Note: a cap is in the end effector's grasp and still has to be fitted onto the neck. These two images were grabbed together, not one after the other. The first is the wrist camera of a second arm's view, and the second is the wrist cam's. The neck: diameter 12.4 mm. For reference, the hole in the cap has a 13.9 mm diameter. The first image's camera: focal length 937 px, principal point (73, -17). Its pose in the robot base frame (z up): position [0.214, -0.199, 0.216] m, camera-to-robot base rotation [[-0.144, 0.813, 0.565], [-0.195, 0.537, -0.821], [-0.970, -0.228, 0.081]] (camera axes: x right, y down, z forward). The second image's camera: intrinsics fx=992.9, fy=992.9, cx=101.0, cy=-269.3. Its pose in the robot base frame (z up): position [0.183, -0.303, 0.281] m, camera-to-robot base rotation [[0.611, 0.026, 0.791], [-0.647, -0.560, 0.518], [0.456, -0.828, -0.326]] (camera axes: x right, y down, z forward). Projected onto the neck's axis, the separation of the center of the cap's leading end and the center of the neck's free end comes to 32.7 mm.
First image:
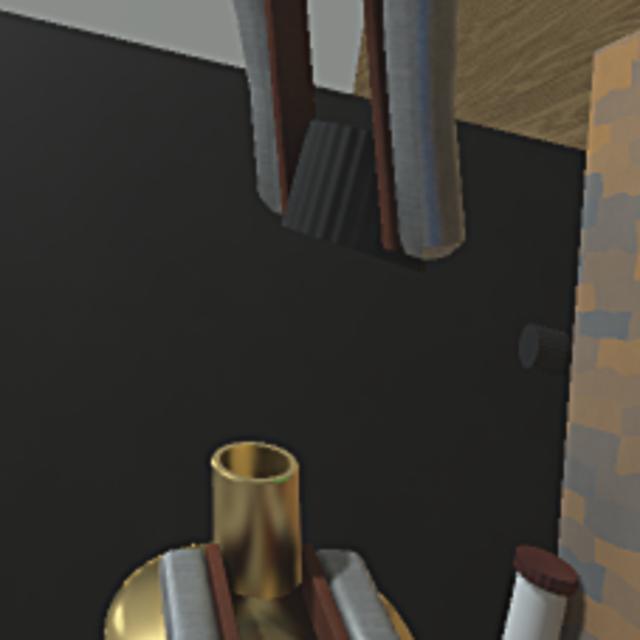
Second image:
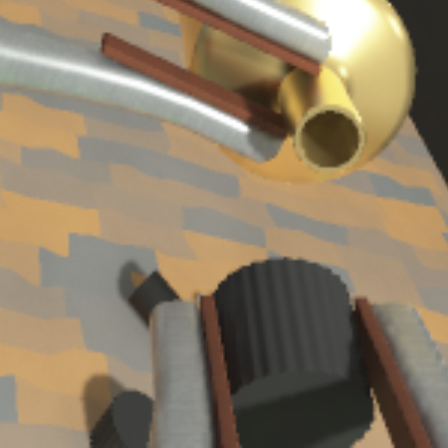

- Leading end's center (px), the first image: (351, 248)
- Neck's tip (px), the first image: (254, 460)
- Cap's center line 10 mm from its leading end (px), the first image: (369, 176)
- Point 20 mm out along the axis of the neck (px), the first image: (253, 320)
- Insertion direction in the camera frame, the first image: [0.01, 1.00, -0.03]
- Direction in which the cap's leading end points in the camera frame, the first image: [-0.31, 0.93, -0.17]
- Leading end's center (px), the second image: (279, 303)
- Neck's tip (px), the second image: (329, 139)
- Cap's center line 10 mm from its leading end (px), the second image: (291, 377)
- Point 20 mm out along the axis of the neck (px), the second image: (358, 206)
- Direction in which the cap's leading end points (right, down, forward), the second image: [0.01, -0.44, 0.90]
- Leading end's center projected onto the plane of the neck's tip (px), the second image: (248, 175)
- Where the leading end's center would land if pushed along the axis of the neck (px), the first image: (355, 495)

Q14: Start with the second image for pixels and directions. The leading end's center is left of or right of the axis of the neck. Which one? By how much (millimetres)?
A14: Left, 15 mm

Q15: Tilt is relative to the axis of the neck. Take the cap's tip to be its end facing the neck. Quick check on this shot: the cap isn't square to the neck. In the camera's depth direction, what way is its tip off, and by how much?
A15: Toward the camera, 19°

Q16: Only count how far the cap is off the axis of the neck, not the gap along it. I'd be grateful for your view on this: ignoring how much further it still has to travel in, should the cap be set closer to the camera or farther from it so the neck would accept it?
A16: closer

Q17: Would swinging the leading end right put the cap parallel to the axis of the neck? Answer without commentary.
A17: No

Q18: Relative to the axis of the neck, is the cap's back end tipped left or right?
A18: Left

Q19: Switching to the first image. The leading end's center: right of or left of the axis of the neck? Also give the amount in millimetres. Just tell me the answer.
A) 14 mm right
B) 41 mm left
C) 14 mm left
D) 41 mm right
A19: A

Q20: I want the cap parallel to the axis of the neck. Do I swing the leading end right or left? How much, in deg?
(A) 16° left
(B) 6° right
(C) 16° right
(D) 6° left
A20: C

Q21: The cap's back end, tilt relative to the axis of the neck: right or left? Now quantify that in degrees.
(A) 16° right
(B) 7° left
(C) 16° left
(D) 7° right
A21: A
